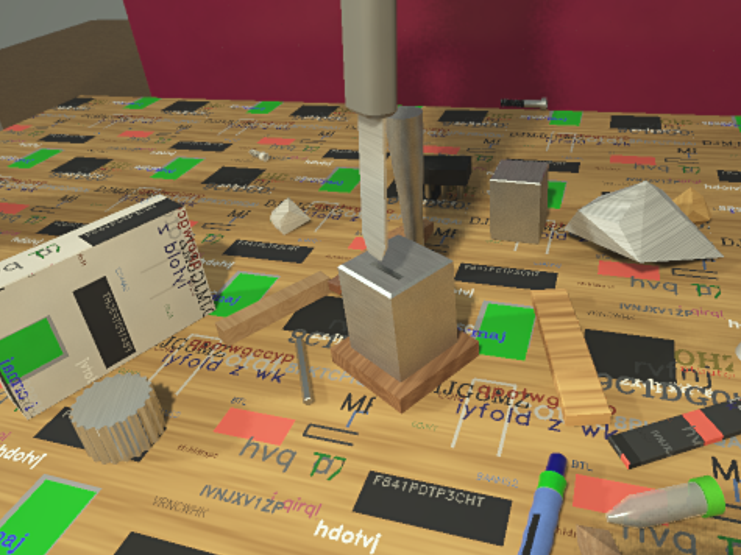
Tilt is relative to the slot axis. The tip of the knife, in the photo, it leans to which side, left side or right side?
left

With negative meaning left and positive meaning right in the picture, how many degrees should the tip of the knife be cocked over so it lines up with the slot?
5.1°

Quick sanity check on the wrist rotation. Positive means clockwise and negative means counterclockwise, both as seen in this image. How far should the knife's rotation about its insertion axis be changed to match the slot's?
-7.1°

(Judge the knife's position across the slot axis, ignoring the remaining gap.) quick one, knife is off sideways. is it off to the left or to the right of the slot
to the left

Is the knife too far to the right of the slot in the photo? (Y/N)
N

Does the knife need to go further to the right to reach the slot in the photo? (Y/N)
Y

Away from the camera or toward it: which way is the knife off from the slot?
toward

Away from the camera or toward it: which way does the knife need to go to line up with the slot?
away

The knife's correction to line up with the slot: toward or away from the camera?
Away

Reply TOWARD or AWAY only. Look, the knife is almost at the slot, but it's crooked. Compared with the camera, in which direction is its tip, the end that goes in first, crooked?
TOWARD

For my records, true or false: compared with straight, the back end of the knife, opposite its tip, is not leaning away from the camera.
False
